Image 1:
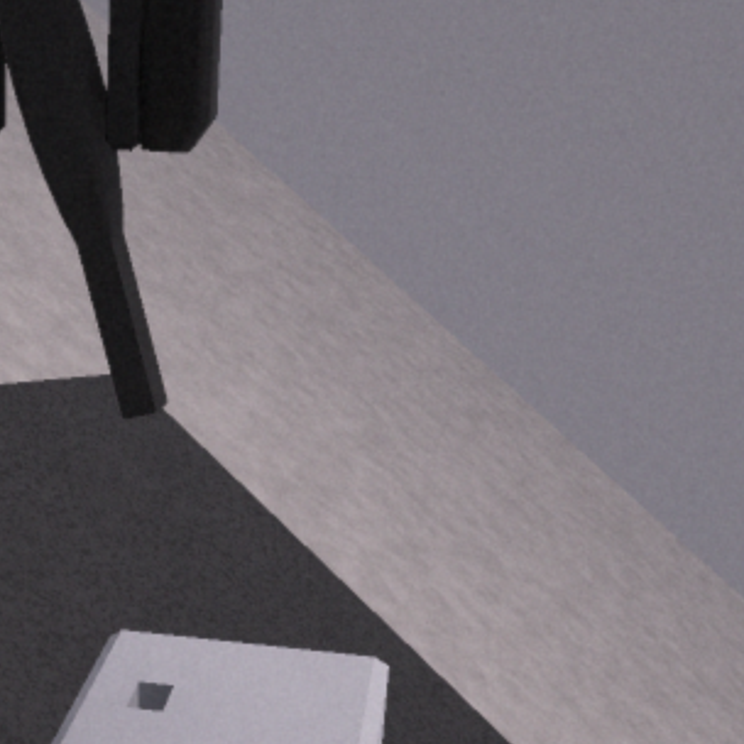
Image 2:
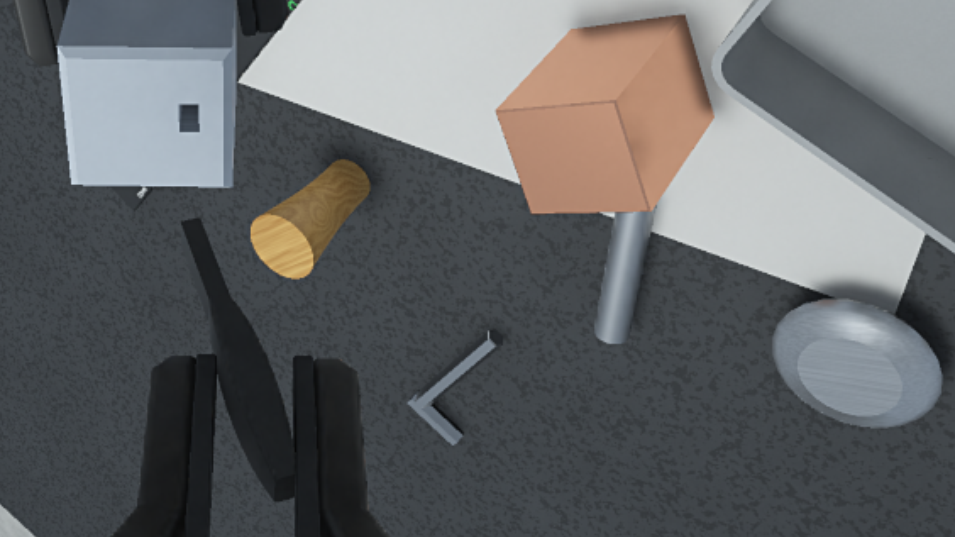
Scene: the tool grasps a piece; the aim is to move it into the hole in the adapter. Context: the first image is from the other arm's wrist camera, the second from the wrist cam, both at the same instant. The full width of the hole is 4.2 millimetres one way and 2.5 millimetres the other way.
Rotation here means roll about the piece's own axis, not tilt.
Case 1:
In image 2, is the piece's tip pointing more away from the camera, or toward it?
away
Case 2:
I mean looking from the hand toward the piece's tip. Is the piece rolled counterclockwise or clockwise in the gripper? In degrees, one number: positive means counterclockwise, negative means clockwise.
-1
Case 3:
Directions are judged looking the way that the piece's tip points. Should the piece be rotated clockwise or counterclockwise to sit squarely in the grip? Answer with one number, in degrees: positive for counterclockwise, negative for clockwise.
1
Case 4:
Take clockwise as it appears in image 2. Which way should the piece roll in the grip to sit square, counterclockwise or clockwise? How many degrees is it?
1° counterclockwise
